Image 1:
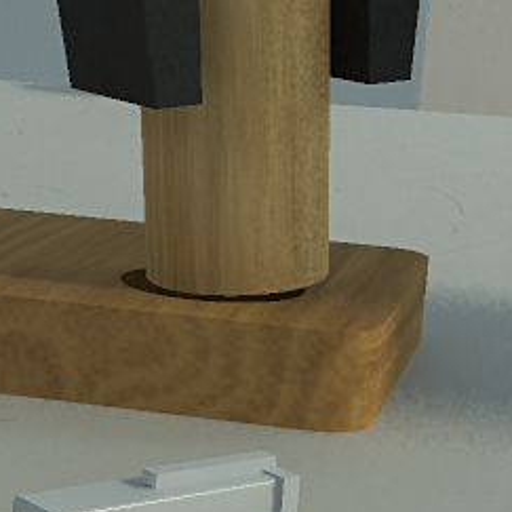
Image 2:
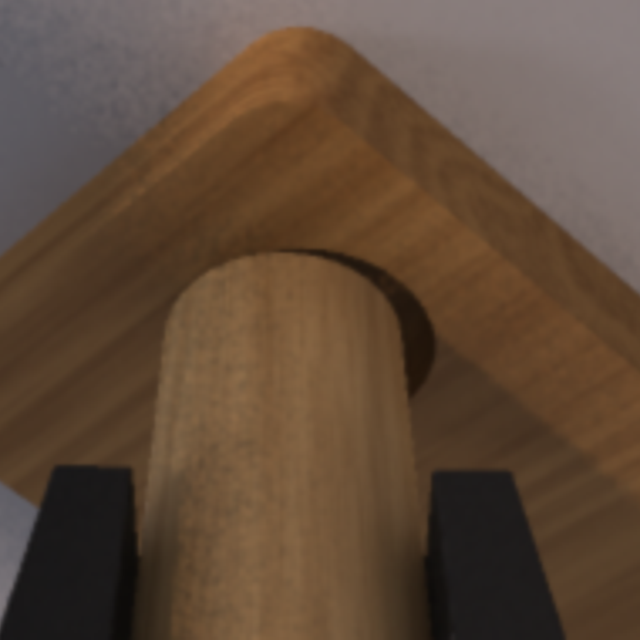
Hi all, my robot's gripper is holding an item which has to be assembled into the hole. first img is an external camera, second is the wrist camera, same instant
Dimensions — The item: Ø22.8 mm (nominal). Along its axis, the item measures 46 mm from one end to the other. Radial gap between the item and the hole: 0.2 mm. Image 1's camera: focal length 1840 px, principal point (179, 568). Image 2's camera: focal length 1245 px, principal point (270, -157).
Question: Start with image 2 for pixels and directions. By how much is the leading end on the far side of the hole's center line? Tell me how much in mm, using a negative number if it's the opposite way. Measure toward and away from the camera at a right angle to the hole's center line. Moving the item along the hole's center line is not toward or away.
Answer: -0.4
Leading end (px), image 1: (237, 272)
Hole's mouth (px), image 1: (212, 283)
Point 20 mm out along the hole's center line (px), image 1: (224, 120)
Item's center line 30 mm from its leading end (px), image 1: (233, 24)
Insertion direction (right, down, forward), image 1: [-0.06, 0.94, 0.33]
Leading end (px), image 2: (282, 342)
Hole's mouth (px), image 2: (315, 339)
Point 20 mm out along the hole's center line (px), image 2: (294, 528)
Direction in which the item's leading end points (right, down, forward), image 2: [0.01, -0.43, 0.90]
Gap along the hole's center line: 1.4 mm
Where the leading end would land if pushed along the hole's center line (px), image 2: (284, 331)
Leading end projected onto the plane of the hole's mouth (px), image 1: (236, 283)
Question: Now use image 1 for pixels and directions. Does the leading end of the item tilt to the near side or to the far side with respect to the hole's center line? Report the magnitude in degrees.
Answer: Far side, 3°
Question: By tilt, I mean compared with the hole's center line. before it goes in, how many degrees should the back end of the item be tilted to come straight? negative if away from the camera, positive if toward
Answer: -3°
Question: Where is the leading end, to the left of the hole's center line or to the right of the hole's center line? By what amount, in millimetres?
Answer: Right, 3.0 mm
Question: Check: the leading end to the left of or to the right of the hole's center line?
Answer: Right
